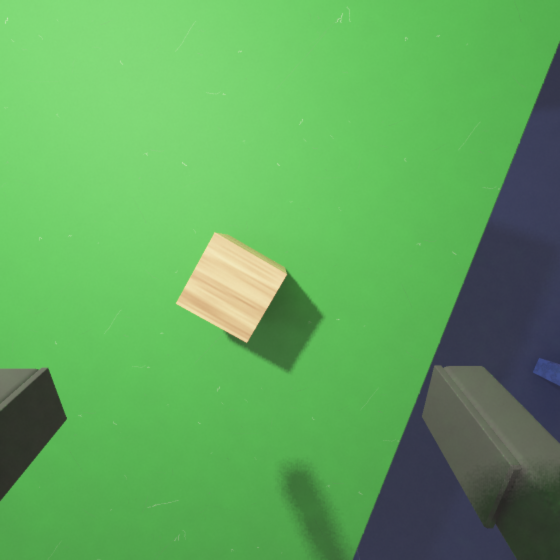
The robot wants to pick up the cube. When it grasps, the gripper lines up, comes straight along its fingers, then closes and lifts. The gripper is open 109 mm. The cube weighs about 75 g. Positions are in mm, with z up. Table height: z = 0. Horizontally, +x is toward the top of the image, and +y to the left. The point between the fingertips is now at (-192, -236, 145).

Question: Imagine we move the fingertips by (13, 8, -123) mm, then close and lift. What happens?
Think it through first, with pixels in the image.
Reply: Open fingertips: (175, 286) and (329, 286)
Their height above the table: 22 mm
Way in: clear.
The fingers overlap it by 32 mm from their tips.
Width at the pads: 62 mm
Once gripped, the pads press on it about 10° from head-on.
Weight: about 75 g
Center of mass: (236, 283)
The pads can hold that.
Answer: It's held firmly, and lifts cleanly.

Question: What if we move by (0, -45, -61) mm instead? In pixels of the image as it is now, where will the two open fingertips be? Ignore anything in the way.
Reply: (239, 331) and (455, 330)

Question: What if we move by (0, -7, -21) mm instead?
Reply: (120, 364) and (417, 362)

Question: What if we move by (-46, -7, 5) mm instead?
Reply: (85, 547) and (449, 543)
